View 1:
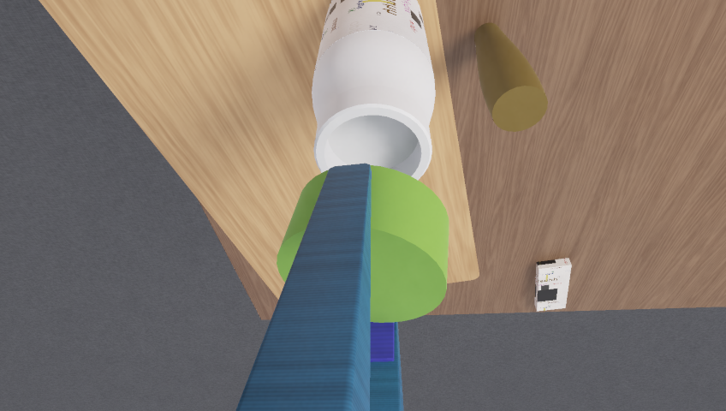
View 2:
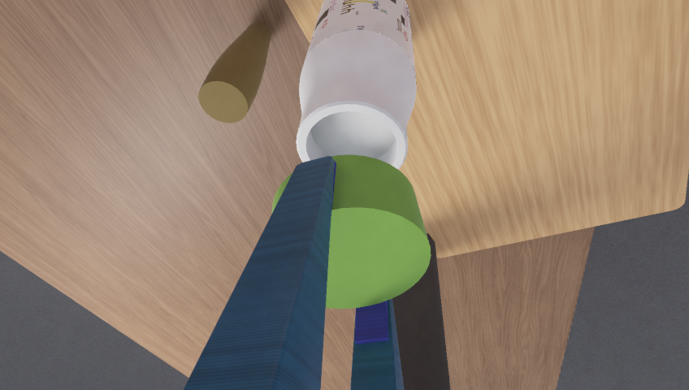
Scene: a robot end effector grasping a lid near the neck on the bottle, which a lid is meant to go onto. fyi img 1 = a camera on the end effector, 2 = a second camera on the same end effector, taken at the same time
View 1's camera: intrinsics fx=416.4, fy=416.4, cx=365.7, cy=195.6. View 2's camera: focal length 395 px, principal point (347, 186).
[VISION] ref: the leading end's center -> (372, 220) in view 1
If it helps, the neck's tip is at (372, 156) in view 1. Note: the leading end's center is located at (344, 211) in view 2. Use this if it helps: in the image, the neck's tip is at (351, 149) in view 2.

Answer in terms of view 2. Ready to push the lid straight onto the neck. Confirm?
No. Tilt the lid's back end 8° left and 4° farther from the camera, pivoting on its leading end. Then slide it straight on.
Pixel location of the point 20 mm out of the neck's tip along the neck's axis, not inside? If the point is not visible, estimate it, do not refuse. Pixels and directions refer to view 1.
(372, 187)
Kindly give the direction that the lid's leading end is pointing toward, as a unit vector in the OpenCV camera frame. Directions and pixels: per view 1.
[0.17, -0.71, 0.68]
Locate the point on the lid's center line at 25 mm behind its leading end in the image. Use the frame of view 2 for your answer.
(349, 262)
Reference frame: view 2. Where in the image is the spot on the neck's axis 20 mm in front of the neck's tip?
(348, 180)
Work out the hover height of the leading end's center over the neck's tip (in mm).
38 mm
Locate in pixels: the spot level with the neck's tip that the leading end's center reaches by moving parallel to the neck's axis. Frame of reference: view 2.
(351, 149)
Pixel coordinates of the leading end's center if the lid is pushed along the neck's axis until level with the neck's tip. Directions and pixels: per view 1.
(372, 156)
